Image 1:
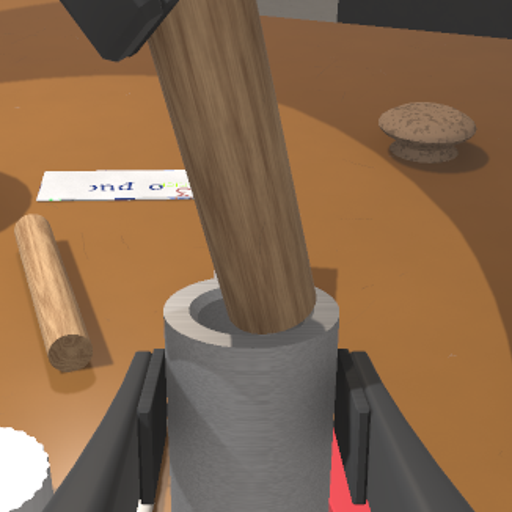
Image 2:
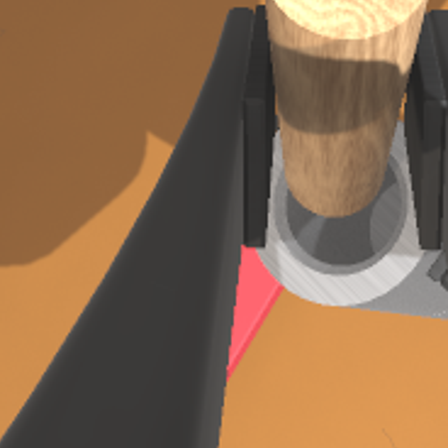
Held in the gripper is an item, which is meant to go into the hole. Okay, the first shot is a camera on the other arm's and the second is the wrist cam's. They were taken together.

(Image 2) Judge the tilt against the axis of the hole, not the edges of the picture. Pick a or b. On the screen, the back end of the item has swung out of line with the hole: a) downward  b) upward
b

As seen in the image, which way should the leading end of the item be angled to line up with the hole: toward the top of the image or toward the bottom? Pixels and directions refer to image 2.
top

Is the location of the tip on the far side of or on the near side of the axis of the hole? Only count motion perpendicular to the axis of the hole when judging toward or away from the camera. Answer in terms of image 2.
Far side

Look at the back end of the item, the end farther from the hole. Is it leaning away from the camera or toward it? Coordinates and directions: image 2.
Toward it

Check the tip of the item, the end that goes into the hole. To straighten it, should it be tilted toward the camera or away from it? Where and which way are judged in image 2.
Toward the camera
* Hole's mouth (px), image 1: [251, 308]
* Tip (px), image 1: [271, 303]
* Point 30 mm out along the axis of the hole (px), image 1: [252, 143]
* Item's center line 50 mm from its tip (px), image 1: [204, 33]
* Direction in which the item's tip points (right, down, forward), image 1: [0.21, 0.72, 0.66]
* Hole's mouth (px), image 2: [339, 202]
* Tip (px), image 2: [334, 166]
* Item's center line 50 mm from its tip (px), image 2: [339, 88]
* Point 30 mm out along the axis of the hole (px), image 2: [270, 179]
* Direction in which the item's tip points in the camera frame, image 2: [0.00, 0.32, 0.95]
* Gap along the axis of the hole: 0.28 cm
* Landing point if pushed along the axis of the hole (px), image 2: [340, 168]
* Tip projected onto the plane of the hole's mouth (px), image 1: [271, 317]

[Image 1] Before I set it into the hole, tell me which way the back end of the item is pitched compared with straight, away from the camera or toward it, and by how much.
Toward the camera by 16°

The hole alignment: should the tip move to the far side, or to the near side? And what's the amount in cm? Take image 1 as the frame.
Far side, 0.39 cm
